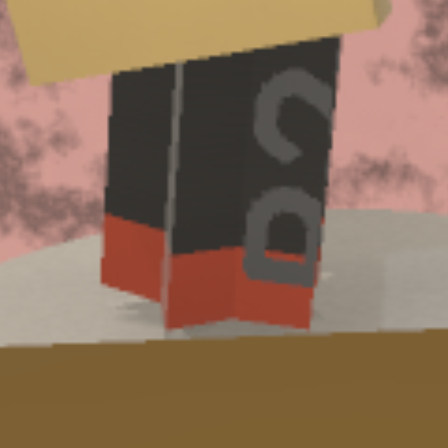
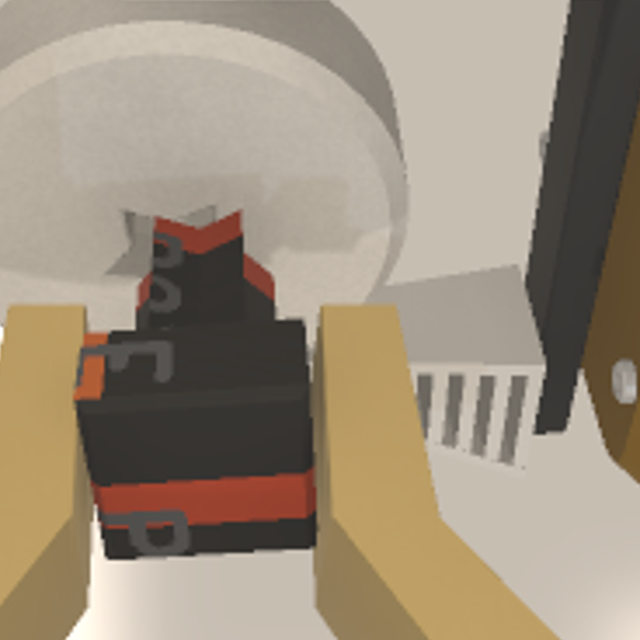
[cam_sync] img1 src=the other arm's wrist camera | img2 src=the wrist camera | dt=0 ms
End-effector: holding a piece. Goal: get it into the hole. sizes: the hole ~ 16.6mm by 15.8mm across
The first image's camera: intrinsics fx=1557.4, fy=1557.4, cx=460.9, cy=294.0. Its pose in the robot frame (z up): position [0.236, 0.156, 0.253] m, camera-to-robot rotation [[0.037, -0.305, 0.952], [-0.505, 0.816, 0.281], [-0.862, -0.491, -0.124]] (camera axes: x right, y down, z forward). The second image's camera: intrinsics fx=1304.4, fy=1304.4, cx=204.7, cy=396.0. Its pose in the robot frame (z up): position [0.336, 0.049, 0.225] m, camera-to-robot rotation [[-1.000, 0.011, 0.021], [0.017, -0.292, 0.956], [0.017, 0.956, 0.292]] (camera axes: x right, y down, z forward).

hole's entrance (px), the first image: (226, 298)
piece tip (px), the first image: (218, 296)
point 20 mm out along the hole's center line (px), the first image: (201, 21)
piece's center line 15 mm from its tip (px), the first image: (235, 86)
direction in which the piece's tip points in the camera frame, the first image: [-0.12, 0.94, 0.31]
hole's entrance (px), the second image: (173, 255)
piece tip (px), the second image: (203, 262)
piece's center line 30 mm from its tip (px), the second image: (202, 438)
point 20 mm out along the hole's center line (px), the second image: (170, 387)
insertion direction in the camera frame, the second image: [0.00, -0.76, 0.65]
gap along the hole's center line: 0.13 cm
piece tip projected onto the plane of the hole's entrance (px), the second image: (203, 254)
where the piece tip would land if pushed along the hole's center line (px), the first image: (220, 313)
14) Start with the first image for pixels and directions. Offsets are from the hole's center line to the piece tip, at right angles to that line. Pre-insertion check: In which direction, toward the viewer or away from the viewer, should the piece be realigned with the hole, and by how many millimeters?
Away from the viewer, 3.4 mm
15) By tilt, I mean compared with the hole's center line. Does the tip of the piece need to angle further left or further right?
Further right
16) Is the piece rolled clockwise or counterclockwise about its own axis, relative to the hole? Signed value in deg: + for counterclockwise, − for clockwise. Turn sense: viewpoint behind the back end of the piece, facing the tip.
+1
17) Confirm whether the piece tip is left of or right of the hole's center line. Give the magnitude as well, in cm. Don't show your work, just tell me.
left, 0.05 cm
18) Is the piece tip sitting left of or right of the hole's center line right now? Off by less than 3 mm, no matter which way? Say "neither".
neither
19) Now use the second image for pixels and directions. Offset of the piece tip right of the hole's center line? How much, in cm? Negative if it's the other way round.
+0.34
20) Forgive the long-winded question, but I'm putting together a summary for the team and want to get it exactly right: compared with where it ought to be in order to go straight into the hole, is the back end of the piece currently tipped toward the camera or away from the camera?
Toward
